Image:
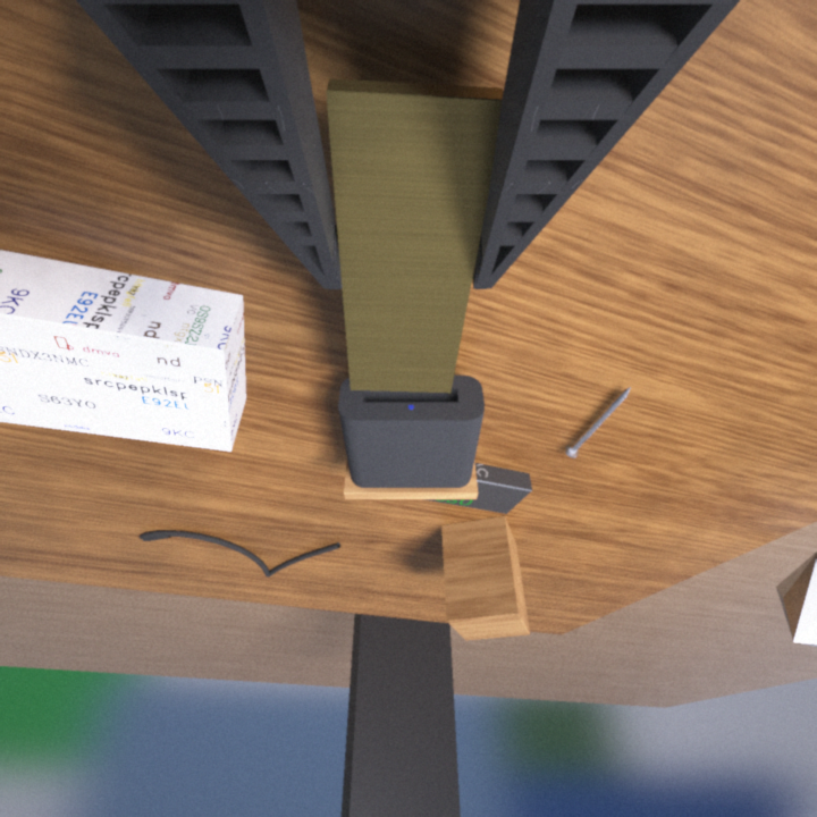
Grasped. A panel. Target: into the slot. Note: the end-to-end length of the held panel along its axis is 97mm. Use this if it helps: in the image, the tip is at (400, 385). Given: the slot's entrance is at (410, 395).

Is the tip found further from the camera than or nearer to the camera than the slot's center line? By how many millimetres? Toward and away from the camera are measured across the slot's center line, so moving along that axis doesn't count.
5.4 mm nearer

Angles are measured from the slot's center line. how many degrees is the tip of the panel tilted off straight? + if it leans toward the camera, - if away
-3°

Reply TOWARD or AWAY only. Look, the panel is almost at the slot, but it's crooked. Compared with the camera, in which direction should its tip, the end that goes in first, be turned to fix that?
TOWARD

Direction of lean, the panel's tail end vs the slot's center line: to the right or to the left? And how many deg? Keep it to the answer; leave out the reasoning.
3° right

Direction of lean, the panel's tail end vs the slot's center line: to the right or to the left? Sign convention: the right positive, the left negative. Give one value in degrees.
3

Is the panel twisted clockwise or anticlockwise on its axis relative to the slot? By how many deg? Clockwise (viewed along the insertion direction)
0°

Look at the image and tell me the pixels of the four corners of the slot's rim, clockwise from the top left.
(364, 388), (457, 388), (458, 402), (363, 402)

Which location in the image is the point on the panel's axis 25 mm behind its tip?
(403, 336)

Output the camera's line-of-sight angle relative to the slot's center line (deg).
41

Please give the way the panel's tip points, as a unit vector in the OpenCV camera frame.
[-0.04, 0.59, 0.81]

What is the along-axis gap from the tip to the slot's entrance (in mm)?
11.8

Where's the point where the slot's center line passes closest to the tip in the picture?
(411, 374)

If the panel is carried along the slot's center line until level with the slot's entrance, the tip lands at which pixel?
(401, 405)
